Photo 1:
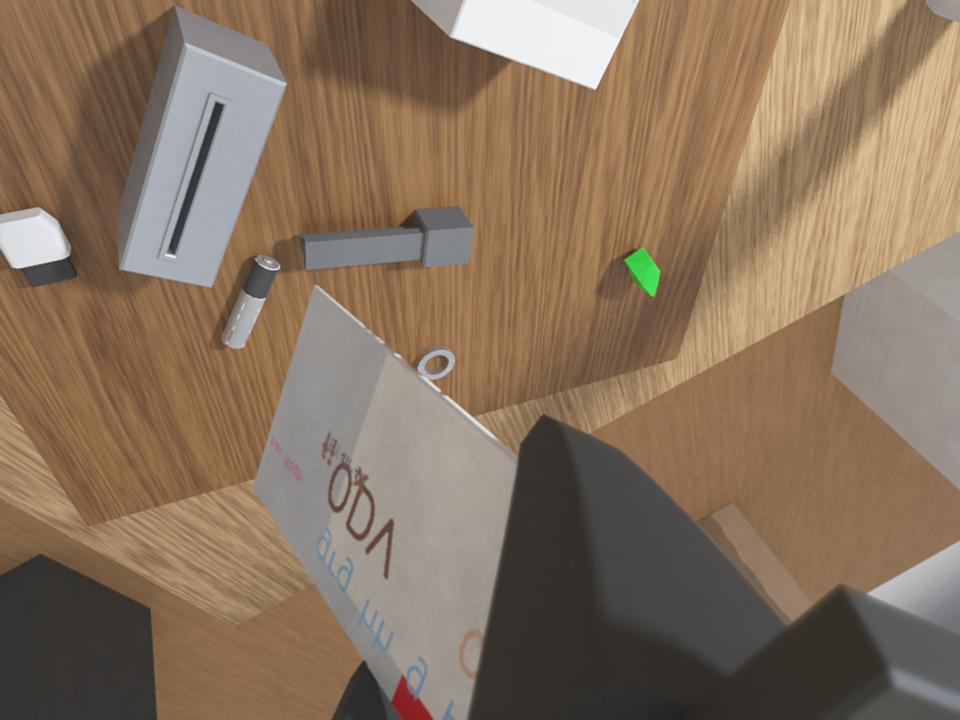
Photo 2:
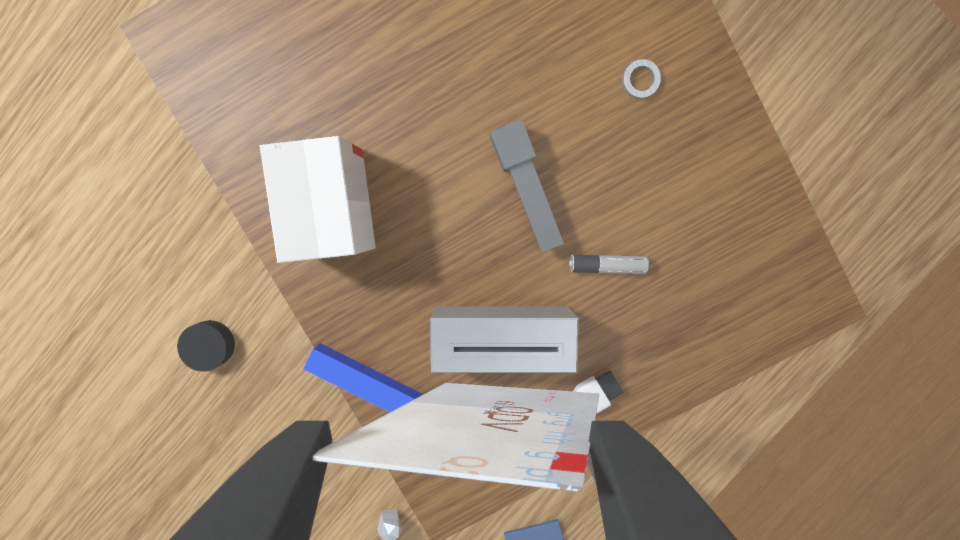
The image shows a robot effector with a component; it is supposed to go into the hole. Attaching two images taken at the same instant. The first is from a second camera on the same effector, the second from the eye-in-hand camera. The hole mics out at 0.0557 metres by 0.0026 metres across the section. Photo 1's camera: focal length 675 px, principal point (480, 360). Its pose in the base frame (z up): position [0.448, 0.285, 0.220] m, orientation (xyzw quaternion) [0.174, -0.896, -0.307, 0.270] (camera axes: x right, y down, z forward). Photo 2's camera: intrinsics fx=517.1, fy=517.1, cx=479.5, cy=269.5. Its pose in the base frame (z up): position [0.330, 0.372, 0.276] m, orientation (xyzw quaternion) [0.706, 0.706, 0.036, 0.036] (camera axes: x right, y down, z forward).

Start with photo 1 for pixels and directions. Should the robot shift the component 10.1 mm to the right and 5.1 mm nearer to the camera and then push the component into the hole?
Not yet. That move goes the wrong way. Tilt the component's rear end 14 degrees to the left and 10 degrees further from the camera, pivoting on its tip. Shift the component 10.1 mm to the left and 5.1 mm nearer to the camera. Then slide it straight in.
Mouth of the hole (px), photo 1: (193, 184)
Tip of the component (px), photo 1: (283, 391)
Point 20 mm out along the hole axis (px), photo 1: (200, 215)
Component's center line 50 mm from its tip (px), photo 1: (390, 518)
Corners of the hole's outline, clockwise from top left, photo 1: (215, 102), (224, 105), (174, 256), (166, 254)
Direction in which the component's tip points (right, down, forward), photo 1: [-0.59, -0.44, 0.67]
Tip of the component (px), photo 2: (519, 389)
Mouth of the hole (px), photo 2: (506, 349)
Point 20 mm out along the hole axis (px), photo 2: (508, 360)
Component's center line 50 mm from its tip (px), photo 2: (483, 424)
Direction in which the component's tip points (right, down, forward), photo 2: [0.26, 0.04, 0.97]
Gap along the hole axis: 96.5 mm
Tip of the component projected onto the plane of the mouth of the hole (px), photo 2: (505, 329)
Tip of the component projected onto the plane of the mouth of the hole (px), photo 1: (229, 194)
